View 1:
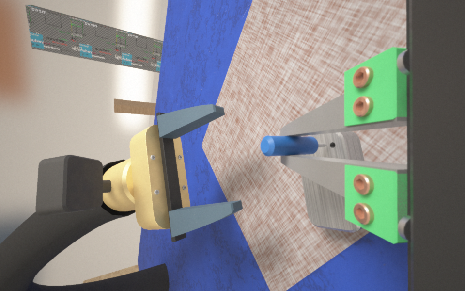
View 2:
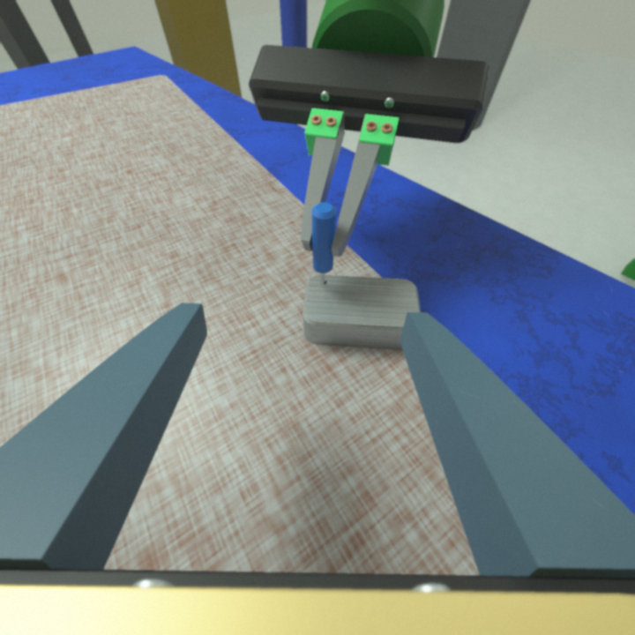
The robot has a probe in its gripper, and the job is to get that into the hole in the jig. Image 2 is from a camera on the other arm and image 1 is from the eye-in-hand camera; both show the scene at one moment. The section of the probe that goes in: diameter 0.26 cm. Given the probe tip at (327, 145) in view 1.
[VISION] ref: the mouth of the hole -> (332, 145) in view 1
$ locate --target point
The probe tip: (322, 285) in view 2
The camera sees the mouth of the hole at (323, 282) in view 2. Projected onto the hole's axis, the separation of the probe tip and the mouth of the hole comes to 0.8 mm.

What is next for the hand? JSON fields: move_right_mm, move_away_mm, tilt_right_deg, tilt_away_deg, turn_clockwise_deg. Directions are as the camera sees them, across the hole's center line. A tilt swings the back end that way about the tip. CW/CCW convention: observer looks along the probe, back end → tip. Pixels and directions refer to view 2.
{"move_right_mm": 0.7, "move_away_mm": 3.4, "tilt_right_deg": 0, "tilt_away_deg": 2, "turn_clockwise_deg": 0}
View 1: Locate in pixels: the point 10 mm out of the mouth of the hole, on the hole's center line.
(323, 145)
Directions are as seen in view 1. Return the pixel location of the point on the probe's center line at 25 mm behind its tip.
(302, 145)
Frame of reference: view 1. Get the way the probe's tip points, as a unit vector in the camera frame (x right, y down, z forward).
[0.86, -0.01, 0.51]
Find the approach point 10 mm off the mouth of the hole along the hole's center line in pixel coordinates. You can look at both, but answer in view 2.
(324, 270)
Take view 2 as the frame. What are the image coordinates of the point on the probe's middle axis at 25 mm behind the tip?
(323, 255)
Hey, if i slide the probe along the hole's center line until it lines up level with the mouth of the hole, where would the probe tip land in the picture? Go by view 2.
(322, 286)
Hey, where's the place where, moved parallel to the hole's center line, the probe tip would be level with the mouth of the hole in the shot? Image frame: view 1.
(327, 145)
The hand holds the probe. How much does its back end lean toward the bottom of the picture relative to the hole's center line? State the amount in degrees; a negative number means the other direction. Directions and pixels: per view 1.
0
